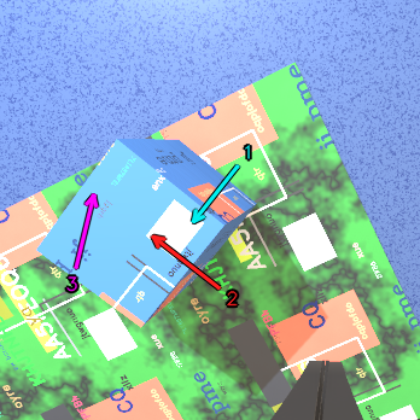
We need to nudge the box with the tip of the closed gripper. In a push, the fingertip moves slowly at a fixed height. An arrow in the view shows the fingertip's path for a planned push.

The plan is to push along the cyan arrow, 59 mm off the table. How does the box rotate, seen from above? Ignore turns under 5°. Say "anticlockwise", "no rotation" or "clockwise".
clockwise
